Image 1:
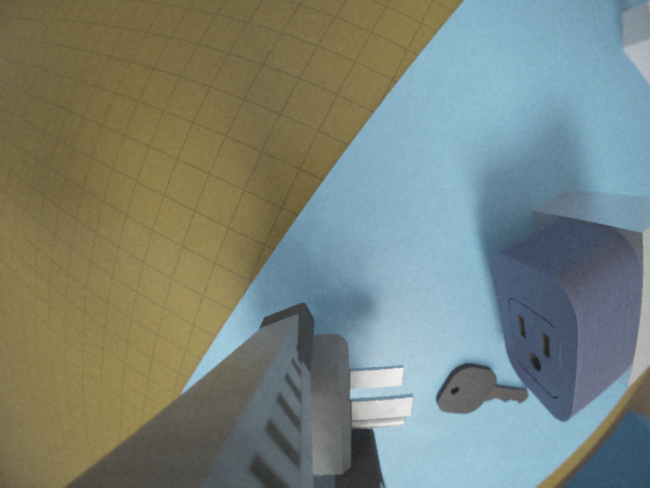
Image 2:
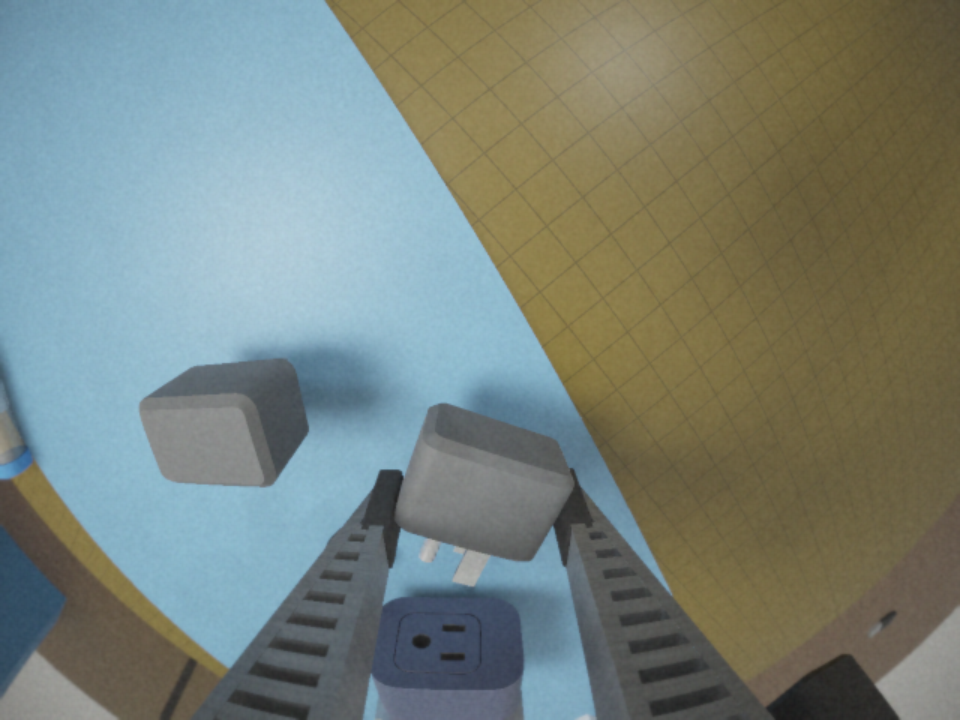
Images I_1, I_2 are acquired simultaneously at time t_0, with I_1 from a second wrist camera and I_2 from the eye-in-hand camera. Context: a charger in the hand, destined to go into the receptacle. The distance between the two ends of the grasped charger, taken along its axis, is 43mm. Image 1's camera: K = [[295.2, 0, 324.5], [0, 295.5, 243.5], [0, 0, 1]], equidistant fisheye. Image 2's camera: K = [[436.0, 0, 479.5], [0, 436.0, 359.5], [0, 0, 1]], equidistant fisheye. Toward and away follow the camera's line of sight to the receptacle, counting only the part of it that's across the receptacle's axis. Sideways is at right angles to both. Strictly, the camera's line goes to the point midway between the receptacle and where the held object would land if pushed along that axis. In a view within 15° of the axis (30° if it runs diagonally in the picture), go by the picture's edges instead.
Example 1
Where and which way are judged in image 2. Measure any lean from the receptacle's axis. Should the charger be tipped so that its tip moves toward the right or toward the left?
Its tip should move toward the right.

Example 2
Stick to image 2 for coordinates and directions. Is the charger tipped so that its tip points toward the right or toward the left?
Its tip points toward the left.

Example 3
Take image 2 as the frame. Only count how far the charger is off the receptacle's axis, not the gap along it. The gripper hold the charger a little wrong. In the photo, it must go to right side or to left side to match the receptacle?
Left side

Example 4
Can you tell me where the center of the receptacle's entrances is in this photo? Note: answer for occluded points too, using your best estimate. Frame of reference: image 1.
[534, 348]

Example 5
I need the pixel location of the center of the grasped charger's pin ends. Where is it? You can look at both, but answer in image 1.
[406, 402]

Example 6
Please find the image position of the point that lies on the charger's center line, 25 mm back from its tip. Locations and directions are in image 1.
[314, 407]

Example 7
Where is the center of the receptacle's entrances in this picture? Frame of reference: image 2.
[438, 641]

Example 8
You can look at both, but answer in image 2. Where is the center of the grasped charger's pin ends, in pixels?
[445, 563]

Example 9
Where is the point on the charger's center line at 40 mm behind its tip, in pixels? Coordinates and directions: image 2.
[497, 449]

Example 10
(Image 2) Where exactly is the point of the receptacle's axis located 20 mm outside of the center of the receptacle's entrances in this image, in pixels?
[434, 607]

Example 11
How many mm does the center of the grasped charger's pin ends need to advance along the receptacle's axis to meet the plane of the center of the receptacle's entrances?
41.4 mm

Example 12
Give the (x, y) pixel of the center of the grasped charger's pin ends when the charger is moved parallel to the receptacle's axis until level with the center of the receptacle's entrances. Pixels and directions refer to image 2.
[452, 642]

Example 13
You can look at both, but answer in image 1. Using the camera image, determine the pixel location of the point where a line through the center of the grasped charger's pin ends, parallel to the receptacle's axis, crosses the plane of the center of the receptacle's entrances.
[533, 337]

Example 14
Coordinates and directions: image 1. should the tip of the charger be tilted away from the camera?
no

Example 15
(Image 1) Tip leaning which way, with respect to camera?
Away from the camera.
